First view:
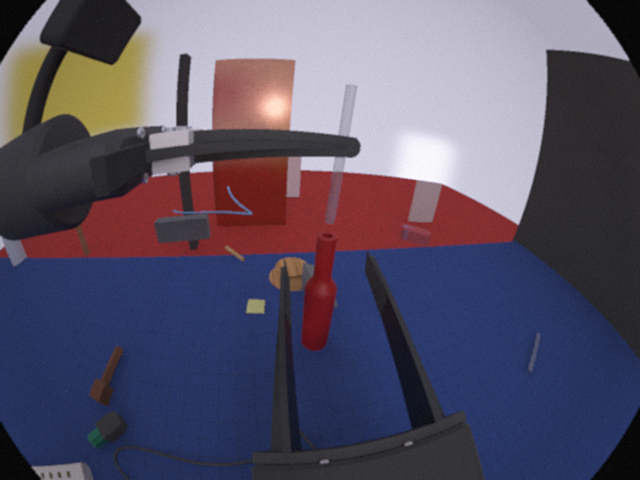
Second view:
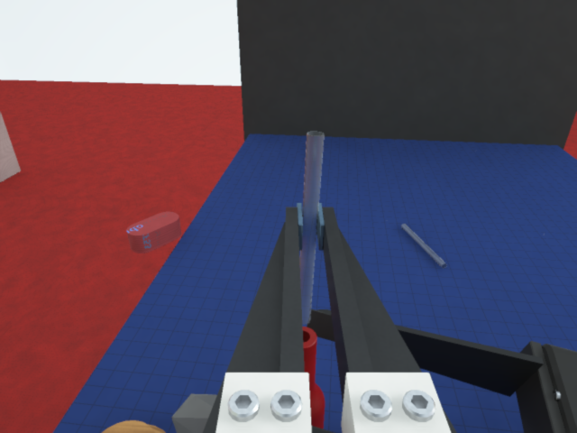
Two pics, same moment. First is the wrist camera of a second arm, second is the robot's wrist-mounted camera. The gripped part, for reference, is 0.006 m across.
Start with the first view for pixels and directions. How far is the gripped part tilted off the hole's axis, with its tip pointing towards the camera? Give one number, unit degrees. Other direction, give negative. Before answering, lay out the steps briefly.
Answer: If it were straight, the gripped part would be seen about 67° from end-on
It's seen about 66° from end-on
Its upper end leans 67 - 66 = 1° closer to the camera, so its tip points farther from the camera
Final answer: -1

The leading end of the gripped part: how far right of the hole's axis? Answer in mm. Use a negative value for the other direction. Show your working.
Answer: Tip at [329, 222], hole at [327, 235]
Gap along the axis ≈ 9.5 mm
Pushed straight in, it lands at [327, 235]
Its miss has a component of 0.5 px right
Scale that way ≈ 1.58 px/mm
Offset = 0.5 / 1.58 = 0.3 mm
Final answer: 0.3

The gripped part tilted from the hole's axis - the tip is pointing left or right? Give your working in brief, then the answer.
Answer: Tip at [329, 222]
50 mm back along its center line: [343, 140]
If it were straight, that would be at [338, 139]
The difference has a component of 4.4 px right
At about 1.84 px/mm, that's 4.4 / 1.84 = 2.4 mm
Its upper end leans asin(2.4 / 50) = 3° that way, so its tip points left
Final answer: Left
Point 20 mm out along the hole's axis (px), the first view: [330, 205]
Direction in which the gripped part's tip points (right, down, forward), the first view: [-0.13, 0.86, 0.50]
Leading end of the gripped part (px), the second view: [303, 319]
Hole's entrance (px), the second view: [302, 336]
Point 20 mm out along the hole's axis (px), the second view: [303, 301]
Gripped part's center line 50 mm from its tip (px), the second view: [310, 215]
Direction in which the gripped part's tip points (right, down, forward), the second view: [-0.03, 0.89, 0.45]
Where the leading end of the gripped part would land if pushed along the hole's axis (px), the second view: [303, 336]
